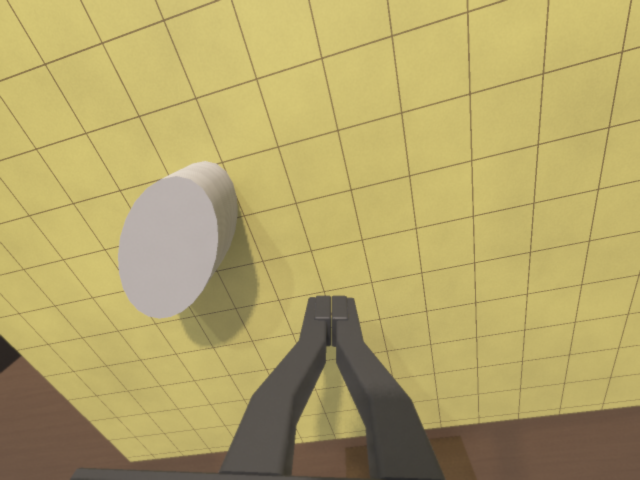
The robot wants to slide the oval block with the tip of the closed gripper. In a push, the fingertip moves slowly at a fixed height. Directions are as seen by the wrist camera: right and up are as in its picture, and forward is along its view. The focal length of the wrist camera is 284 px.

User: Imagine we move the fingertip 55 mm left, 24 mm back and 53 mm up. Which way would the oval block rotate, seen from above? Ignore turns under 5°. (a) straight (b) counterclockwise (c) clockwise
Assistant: b

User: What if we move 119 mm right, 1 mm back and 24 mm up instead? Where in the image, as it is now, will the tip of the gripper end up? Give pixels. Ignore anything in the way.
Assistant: (573, 260)

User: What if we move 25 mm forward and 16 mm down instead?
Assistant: (329, 326)

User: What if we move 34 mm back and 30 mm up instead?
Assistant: (334, 252)
